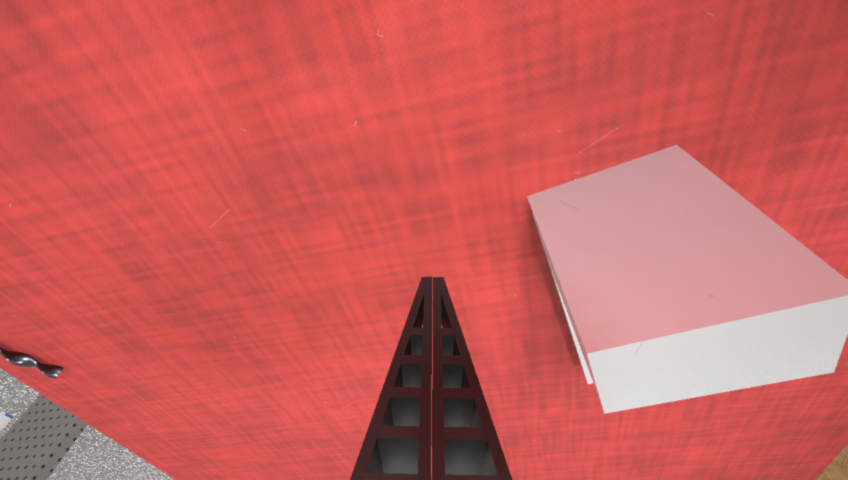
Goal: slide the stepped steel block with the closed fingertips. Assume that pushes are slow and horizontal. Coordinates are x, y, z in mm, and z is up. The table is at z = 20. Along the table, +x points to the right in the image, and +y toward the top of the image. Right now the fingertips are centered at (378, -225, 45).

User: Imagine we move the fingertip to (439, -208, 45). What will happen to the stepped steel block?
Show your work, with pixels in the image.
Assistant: The push goes from (432, 288) to (598, 257).
In the image, it goes mostly right.
The center of mass is at (636, 284).
The push's line passes above the center of mass.
Pushing right, above the center of mass, turns it clockwise.
Answer: It slides, and turns clockwise by about 20° (seen from above).
